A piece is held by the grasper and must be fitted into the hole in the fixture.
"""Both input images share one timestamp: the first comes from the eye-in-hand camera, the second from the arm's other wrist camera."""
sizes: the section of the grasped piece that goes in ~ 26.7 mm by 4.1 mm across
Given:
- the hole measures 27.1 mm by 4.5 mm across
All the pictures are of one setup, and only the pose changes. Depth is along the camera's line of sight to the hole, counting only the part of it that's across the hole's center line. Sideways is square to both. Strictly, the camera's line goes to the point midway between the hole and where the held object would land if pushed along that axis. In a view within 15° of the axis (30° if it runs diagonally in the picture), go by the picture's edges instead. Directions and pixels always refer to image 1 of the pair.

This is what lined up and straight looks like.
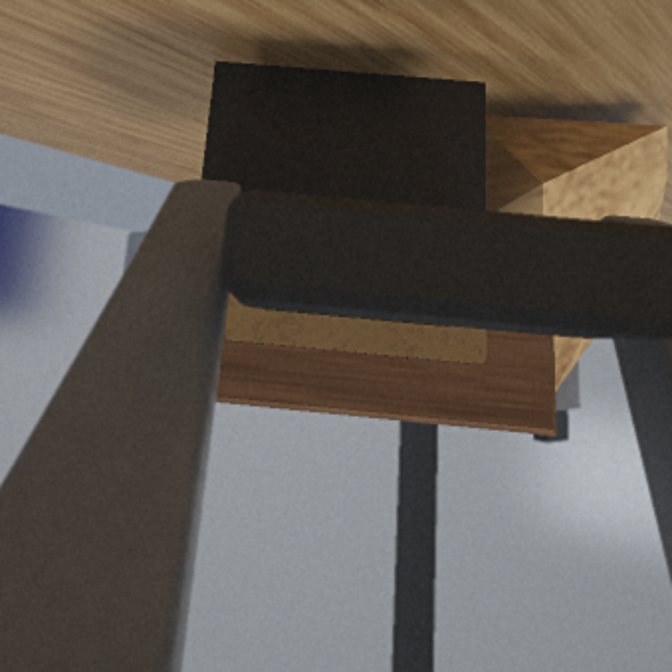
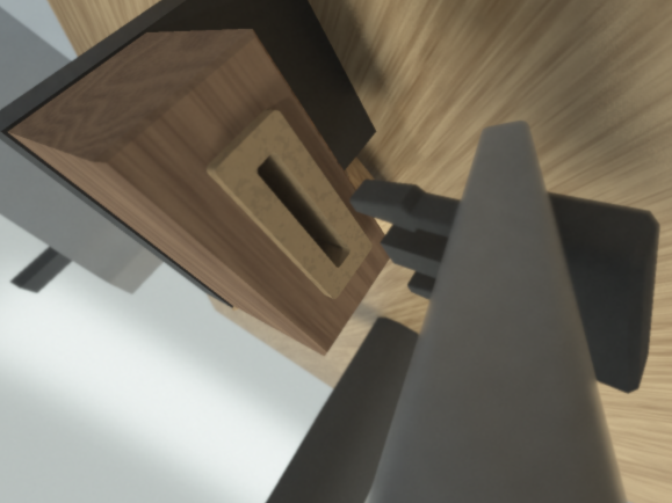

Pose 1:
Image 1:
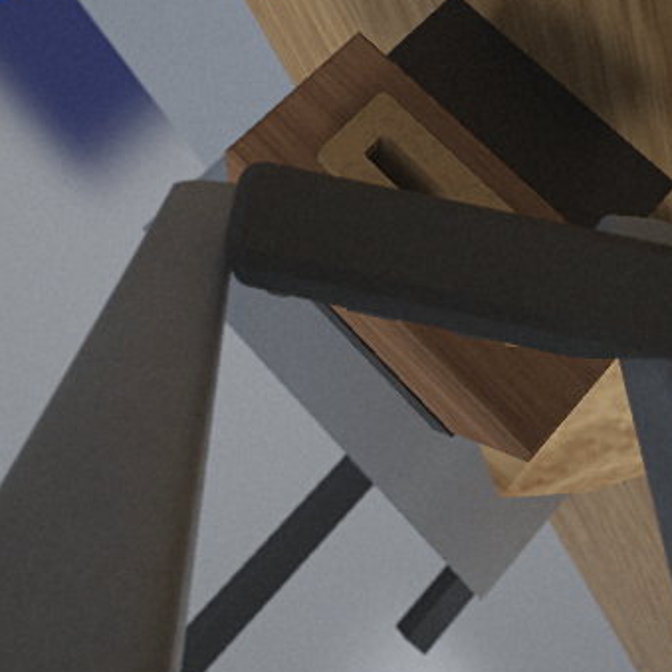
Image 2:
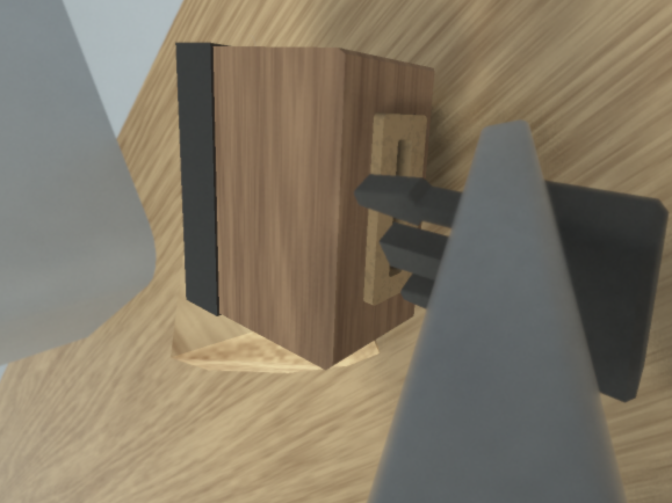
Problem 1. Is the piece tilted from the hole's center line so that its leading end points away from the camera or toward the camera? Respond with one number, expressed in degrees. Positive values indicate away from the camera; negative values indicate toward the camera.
0.3
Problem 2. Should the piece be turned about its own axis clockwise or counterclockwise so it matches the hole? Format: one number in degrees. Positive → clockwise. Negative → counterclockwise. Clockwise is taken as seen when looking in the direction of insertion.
34.3
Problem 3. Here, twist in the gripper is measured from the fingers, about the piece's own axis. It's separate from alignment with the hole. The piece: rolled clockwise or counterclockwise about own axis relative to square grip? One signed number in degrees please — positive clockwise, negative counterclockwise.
6.8
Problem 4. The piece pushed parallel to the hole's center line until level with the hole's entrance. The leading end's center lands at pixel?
[357, 304]

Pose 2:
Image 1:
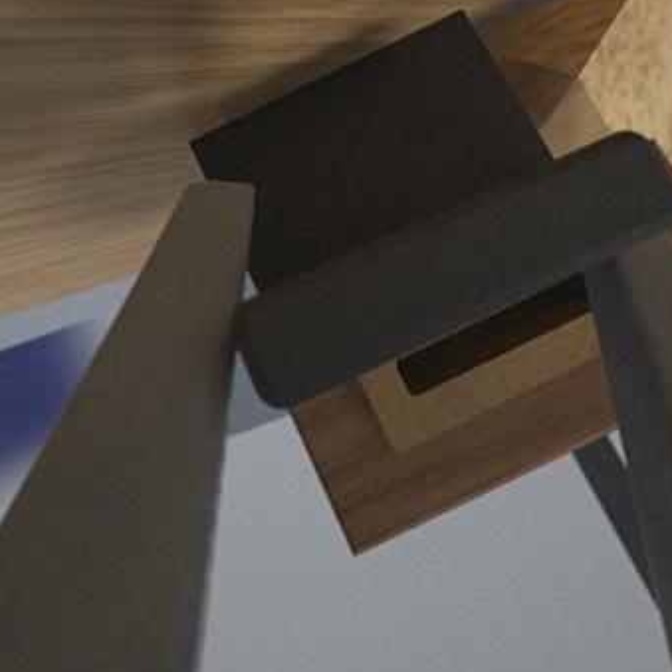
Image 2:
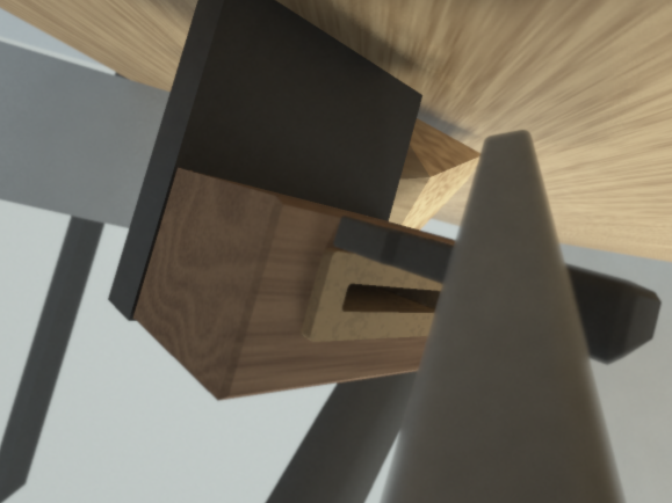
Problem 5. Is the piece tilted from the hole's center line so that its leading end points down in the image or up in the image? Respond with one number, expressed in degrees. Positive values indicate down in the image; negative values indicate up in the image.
2.2
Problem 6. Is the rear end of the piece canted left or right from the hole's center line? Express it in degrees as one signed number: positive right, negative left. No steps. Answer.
5.6
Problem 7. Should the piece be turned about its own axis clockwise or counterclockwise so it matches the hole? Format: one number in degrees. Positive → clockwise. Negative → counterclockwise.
-1.2
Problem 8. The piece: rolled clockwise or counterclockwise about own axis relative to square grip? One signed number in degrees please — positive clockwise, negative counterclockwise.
-29.1
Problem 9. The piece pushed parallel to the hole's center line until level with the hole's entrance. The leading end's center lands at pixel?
[375, 294]

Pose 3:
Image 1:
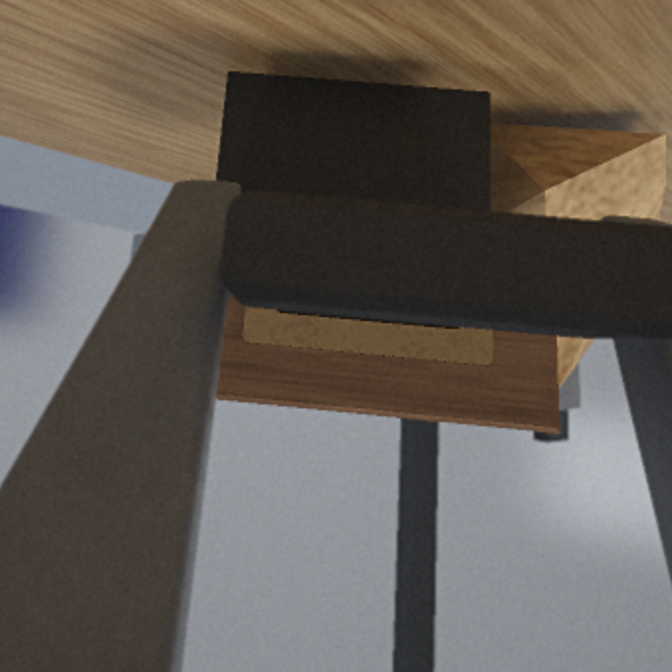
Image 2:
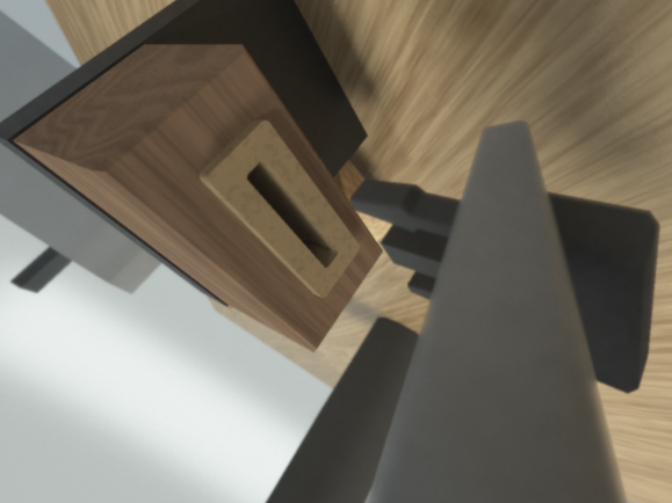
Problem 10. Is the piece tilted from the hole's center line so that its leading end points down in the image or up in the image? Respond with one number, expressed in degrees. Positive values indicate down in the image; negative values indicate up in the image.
0.0
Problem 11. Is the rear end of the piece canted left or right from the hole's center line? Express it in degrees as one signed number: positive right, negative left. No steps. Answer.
0.0
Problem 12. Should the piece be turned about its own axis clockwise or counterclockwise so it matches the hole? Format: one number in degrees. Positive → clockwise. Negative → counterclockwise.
0.0
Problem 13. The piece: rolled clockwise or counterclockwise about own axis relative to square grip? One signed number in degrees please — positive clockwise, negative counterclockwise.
0.0
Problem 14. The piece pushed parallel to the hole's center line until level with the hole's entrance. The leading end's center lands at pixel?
[352, 303]

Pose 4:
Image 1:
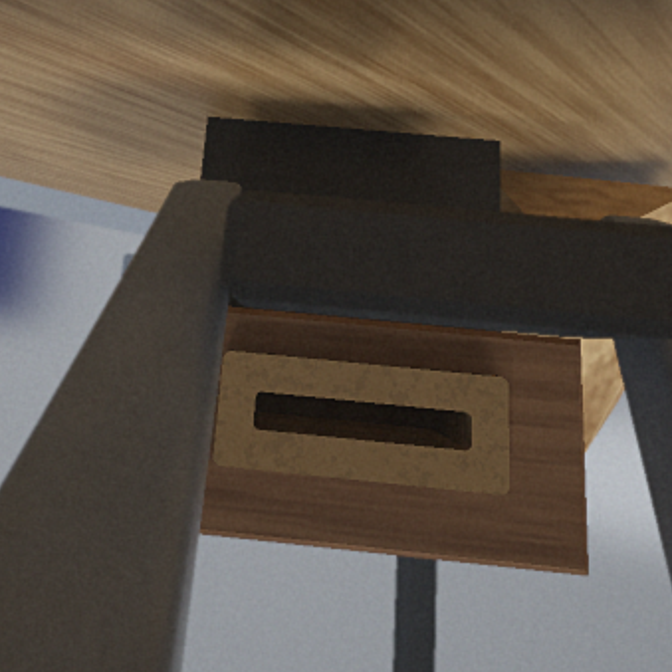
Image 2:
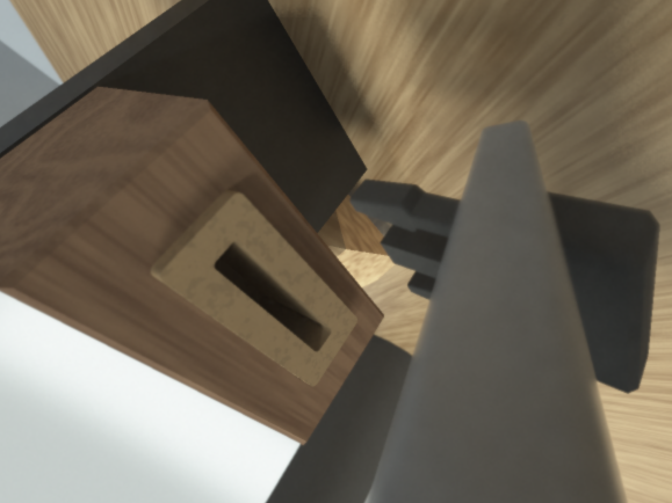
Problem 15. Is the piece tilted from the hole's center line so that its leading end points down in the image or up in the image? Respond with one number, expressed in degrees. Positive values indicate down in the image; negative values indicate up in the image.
0.0
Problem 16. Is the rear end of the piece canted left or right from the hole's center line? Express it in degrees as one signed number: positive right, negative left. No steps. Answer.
0.0
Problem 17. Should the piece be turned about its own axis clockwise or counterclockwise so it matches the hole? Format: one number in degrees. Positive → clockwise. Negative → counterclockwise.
0.0
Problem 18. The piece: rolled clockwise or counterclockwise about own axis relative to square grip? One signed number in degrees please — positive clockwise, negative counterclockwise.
0.0
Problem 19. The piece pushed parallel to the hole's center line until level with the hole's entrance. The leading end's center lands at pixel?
[362, 299]

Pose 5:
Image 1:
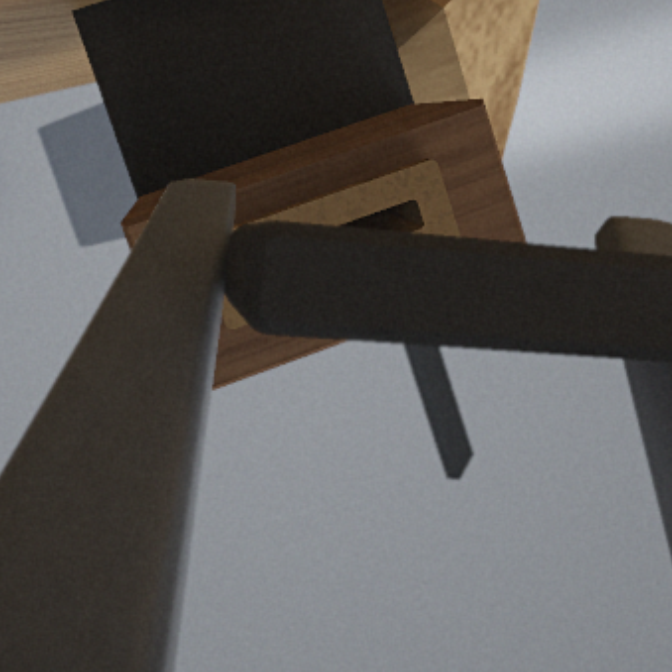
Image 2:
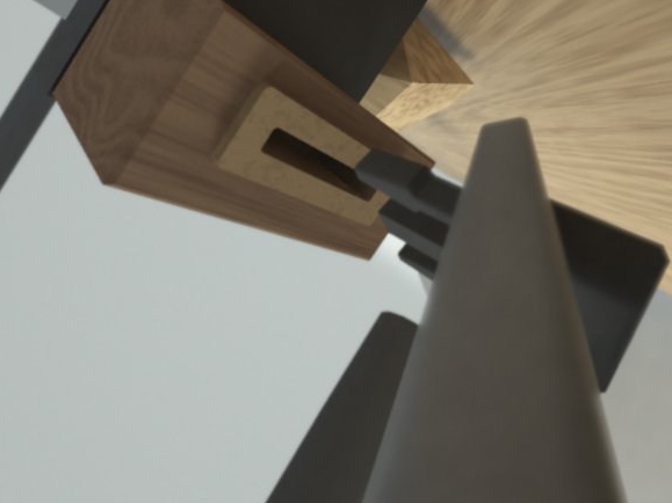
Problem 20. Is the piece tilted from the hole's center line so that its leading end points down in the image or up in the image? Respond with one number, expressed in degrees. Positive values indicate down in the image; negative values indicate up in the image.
9.6
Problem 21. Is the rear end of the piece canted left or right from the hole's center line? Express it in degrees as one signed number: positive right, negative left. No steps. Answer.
2.2
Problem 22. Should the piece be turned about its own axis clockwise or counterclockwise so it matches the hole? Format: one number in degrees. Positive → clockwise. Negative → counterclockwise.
-24.4
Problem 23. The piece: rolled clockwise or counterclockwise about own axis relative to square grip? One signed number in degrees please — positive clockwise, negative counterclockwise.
-0.3
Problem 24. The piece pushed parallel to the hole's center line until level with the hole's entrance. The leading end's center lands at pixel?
[315, 240]
